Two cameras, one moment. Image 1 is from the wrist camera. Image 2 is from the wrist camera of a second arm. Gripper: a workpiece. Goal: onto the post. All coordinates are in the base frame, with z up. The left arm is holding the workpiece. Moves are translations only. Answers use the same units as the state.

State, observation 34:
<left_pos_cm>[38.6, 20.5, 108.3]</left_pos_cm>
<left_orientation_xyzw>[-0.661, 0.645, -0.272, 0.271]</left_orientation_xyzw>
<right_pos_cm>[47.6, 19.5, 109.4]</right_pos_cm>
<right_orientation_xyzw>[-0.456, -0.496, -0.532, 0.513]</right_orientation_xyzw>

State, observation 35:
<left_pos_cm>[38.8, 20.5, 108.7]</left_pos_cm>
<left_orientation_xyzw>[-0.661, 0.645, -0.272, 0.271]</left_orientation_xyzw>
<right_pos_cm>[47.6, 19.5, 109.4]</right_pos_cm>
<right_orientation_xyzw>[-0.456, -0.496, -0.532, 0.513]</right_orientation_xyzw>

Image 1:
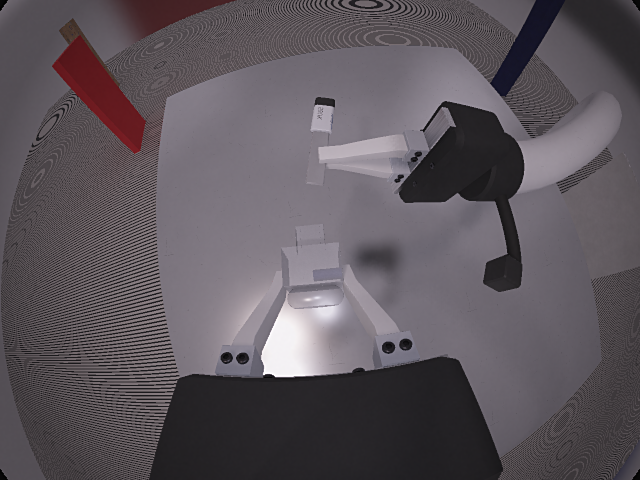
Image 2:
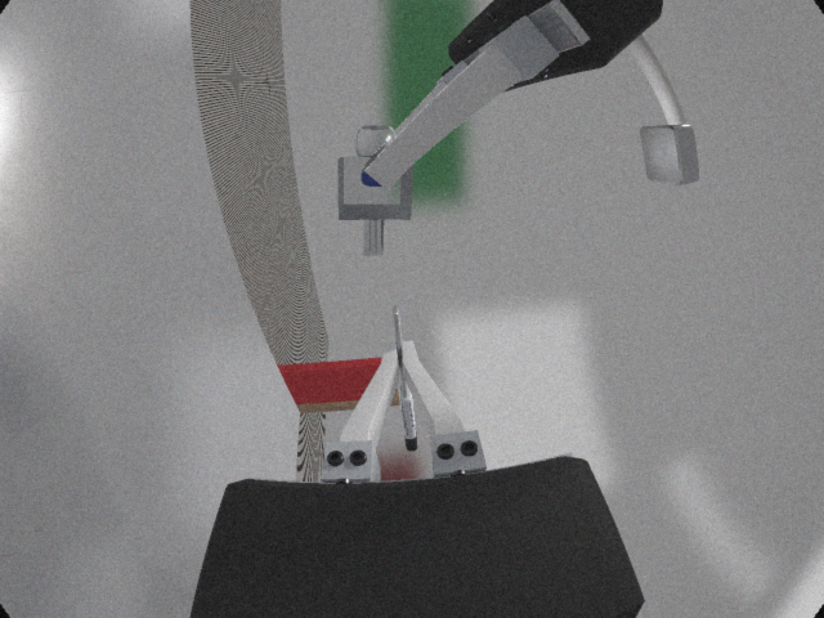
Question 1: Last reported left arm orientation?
[-0.661, 0.645, -0.272, 0.271]
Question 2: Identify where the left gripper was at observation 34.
[38.6, 20.5, 108.3]
